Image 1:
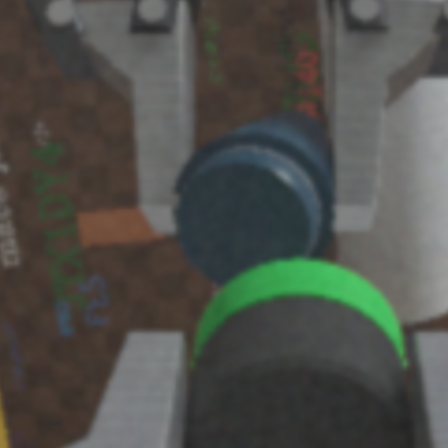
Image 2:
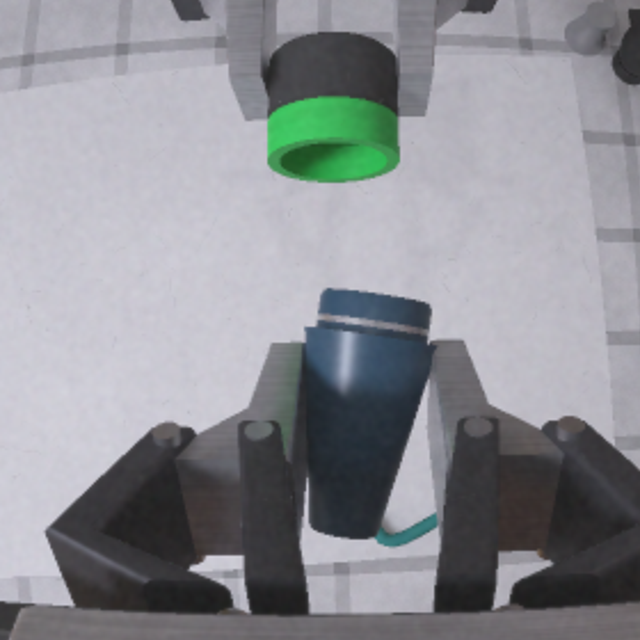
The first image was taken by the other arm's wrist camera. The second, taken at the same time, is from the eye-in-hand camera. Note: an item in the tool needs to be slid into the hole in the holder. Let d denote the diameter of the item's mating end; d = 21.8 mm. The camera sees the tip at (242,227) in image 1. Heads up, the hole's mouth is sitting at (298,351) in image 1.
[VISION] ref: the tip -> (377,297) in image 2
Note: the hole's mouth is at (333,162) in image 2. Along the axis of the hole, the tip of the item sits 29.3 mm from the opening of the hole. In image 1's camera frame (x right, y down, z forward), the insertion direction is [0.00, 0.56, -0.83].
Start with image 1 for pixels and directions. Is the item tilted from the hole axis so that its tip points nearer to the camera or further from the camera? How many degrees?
6° nearer

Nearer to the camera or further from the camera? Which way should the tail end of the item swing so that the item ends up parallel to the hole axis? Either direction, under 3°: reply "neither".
nearer

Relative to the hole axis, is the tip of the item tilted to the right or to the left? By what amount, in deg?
9° left

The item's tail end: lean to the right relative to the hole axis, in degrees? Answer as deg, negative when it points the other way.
9

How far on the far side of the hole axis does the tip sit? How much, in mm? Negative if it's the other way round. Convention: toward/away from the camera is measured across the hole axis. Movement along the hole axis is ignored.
-3.5

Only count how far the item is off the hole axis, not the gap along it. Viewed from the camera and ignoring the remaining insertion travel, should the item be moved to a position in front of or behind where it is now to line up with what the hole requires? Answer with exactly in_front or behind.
behind

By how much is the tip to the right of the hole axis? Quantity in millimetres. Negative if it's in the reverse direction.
-8.6

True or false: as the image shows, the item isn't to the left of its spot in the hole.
False
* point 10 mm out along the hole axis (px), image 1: (298,314)
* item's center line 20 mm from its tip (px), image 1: (266,187)
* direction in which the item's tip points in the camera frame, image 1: [-0.16, 0.47, -0.87]
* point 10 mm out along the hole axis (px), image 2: (333,207)
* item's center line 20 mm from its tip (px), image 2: (362,399)
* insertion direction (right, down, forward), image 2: [-0.02, -1.00, 0.05]
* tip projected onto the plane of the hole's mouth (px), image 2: (374,154)
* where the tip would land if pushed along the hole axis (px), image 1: (234,325)

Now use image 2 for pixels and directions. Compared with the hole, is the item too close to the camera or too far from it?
Too close

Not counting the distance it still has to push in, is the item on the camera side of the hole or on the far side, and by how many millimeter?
On the camera side, 4.1 mm.
